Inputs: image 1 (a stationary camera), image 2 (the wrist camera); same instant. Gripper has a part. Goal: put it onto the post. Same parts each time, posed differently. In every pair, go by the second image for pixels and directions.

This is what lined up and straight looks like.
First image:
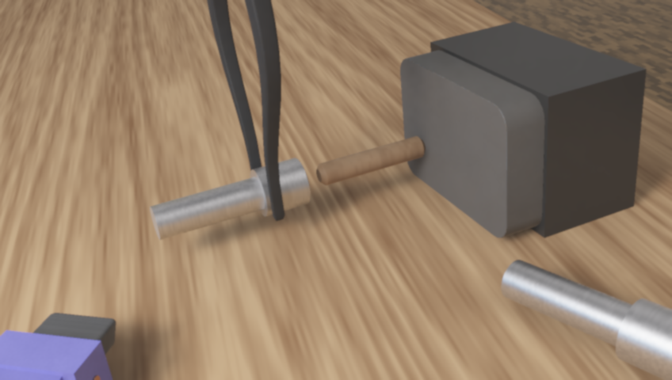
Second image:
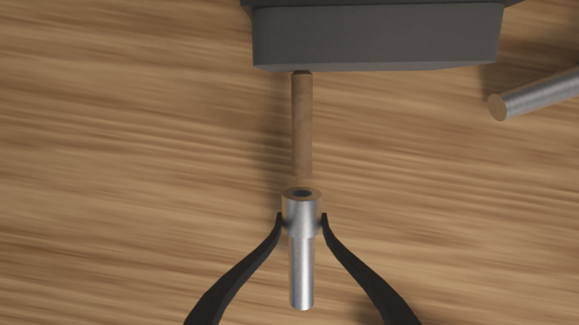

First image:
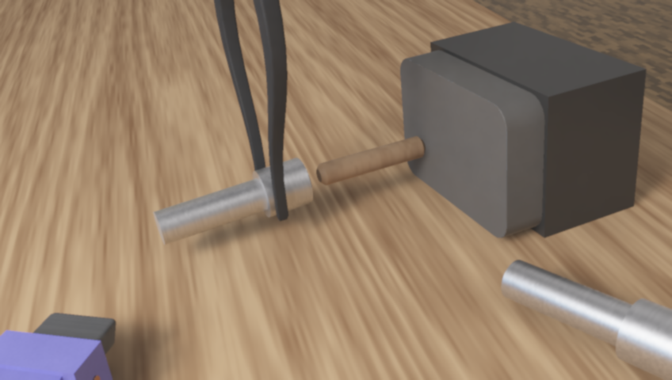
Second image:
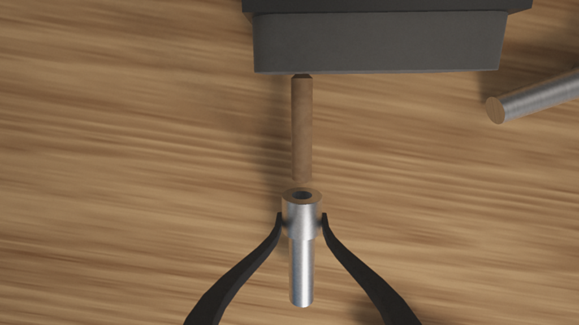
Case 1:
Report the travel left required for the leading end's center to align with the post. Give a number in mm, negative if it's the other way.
0

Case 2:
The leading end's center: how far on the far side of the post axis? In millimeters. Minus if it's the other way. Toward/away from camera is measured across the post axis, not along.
0
